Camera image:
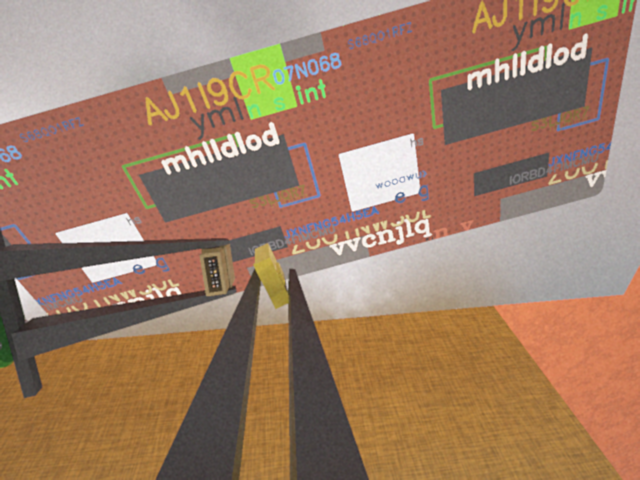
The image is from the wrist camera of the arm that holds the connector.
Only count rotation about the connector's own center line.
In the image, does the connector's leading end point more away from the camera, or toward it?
Away
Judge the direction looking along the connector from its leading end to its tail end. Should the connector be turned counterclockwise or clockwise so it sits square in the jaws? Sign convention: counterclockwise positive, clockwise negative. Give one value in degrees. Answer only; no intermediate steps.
27
